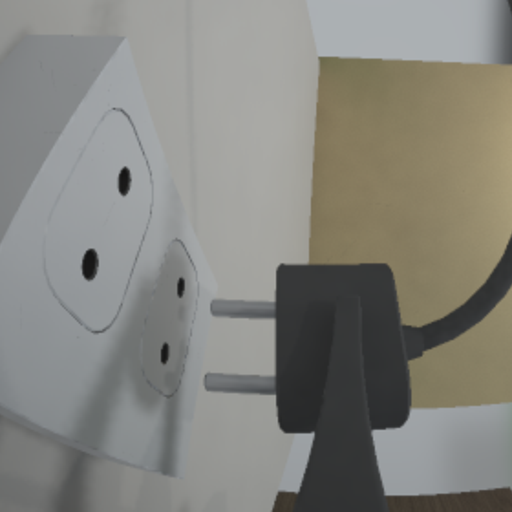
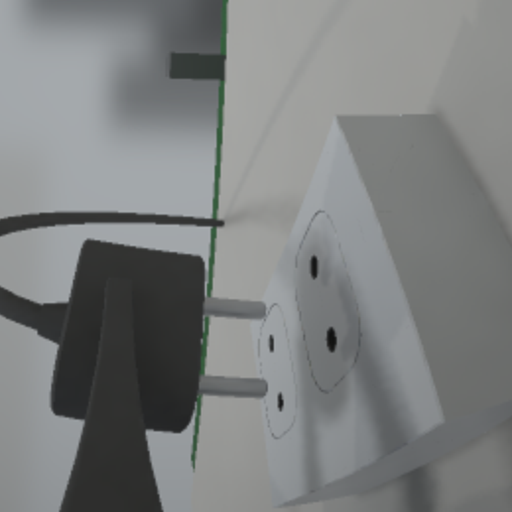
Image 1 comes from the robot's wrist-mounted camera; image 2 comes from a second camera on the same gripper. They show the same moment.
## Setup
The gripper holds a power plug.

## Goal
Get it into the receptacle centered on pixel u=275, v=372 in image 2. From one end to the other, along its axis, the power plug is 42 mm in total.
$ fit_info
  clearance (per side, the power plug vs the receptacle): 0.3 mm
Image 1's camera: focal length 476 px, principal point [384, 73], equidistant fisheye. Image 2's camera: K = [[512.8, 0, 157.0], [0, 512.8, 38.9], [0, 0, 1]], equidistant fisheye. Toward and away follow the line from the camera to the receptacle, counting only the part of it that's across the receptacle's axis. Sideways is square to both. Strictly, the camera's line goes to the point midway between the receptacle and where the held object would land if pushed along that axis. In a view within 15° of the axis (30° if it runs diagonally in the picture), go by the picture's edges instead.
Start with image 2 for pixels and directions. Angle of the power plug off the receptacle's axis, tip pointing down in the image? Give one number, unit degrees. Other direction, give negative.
+7
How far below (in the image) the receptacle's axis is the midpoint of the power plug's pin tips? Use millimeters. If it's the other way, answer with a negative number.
-6.3
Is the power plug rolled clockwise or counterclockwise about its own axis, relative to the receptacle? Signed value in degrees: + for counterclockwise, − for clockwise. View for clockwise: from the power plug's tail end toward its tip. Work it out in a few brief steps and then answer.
Across its tip, its midline runs from [264, 303] to [265, 397]
Matched to the receptacle, that would run from [263, 304] to [266, 397]
So it's rolled about 2° clockwise
Final answer: -2
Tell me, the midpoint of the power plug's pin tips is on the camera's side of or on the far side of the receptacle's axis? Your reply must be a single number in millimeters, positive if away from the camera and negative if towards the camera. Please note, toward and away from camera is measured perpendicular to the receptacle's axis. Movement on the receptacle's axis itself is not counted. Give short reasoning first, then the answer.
Image 2: tip at [265, 348], receptacle at [275, 372]
Image 1: tip at [208, 343], receptacle at [107, 220]
Let g be the gap along the axis, d the offset away from image 2's camera, and s the offset downward in image 2
s ≈ -6.3 mm
In image 2 it looks 2.1 mm out along the axis: 0.96 g + 0.27 d + 0.01 s = 2.1
In image 1 it looks 25.3 mm across the axis (down is positive): -0.8 d + 0.6 s = 25.3
Solving: g = 12.5 mm, d = -36.4 mm
Final answer: -36.4
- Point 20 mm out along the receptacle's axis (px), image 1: [209, 235]
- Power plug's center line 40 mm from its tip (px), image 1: [385, 344]
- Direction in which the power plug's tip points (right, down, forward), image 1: [-0.98, -0.03, -0.17]
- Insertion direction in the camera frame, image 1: [-1.00, -0.04, -0.04]
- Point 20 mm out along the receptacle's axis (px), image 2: [205, 376]
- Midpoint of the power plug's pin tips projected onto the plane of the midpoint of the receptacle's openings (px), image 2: [319, 343]
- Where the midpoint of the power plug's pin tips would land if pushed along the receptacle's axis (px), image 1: [157, 334]
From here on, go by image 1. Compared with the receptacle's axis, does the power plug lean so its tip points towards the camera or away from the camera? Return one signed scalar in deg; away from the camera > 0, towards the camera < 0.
-6
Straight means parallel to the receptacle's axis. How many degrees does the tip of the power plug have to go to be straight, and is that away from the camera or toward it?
6°, away from the camera
